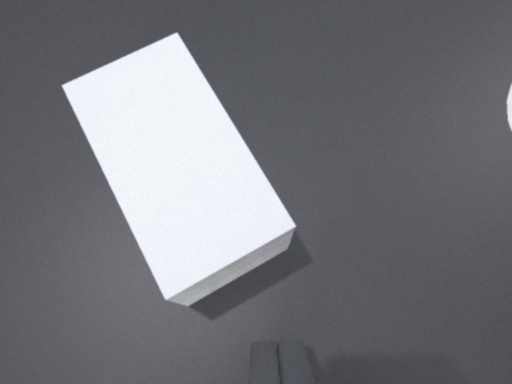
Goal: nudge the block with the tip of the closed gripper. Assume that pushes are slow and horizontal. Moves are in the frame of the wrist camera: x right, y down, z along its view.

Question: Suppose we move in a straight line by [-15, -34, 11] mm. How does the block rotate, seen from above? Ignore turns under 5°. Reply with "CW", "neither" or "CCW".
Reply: neither
